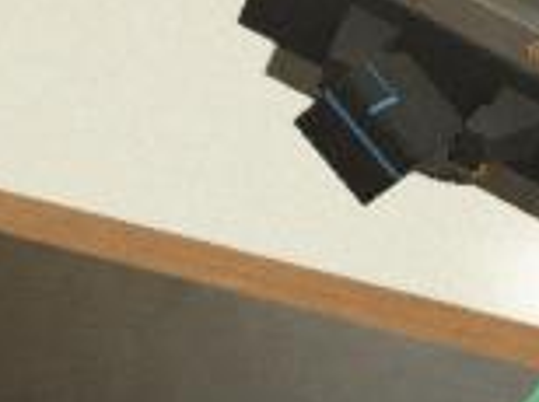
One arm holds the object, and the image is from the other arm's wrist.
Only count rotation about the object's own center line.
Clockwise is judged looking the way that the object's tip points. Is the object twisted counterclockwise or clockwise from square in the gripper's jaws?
counterclockwise

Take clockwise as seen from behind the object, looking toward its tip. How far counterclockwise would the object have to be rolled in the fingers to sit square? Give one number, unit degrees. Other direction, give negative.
-22

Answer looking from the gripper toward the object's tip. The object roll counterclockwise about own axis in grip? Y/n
yes

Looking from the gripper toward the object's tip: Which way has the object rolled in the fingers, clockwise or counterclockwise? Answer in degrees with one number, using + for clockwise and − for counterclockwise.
-22
